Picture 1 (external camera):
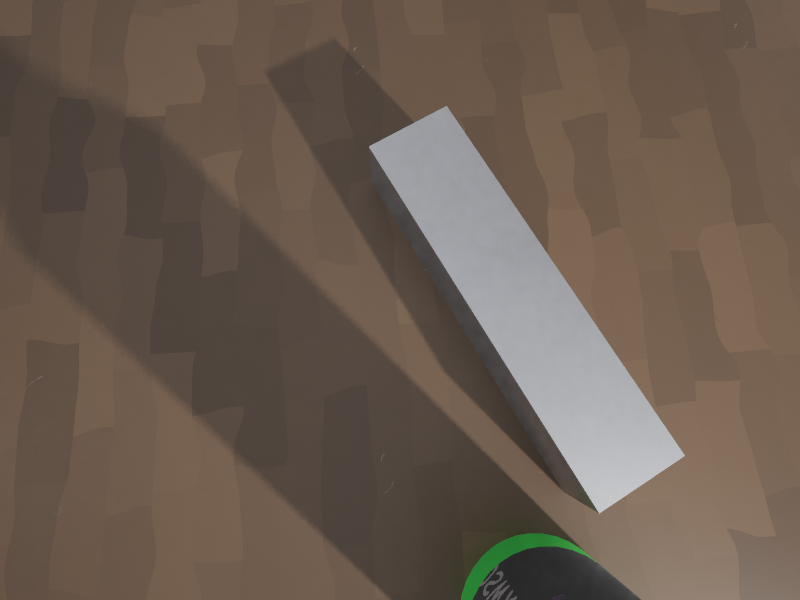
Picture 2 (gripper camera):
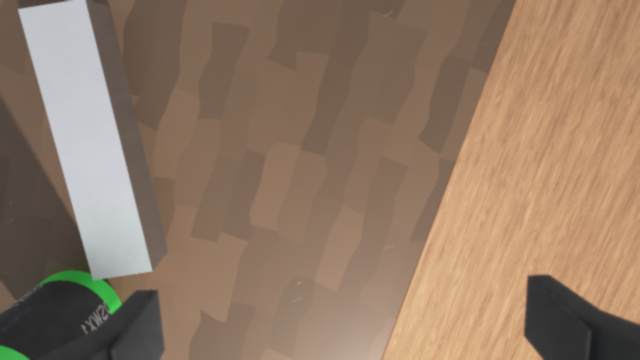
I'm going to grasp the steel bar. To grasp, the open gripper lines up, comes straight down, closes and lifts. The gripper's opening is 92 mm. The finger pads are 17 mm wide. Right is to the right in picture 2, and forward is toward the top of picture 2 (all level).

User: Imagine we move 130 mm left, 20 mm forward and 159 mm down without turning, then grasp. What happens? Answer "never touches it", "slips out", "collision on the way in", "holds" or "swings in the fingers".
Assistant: holds

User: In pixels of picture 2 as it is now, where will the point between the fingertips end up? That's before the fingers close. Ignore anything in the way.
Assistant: [97, 146]

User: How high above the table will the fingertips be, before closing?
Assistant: 20 mm
